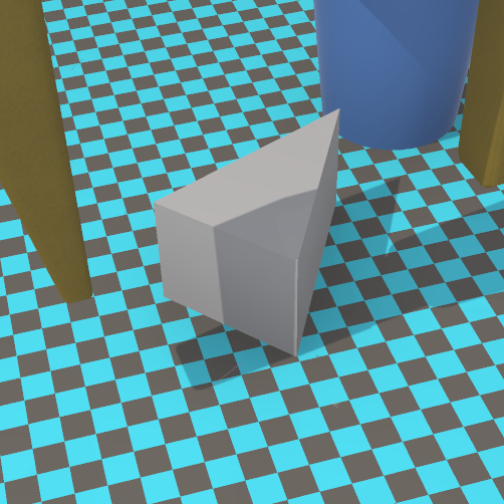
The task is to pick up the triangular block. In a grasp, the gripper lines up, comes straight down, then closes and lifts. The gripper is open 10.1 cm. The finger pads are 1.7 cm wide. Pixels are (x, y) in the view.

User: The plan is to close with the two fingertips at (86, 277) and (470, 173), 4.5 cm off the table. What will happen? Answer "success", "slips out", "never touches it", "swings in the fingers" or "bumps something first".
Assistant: never touches it
